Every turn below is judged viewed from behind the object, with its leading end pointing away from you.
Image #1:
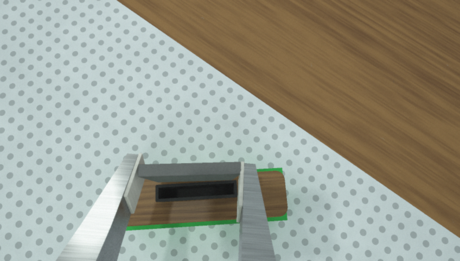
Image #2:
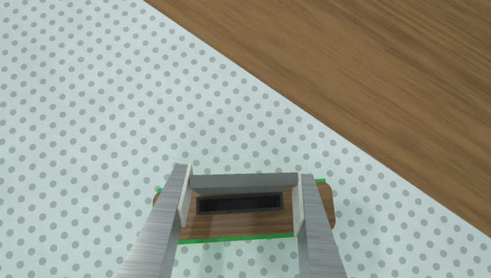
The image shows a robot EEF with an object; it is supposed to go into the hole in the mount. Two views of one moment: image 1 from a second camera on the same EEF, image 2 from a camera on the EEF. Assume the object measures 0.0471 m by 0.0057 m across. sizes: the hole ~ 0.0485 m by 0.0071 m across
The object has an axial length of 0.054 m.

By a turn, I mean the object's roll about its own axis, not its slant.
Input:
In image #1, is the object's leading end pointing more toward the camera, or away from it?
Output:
away

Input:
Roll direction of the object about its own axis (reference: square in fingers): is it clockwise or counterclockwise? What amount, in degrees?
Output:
counterclockwise, 7°
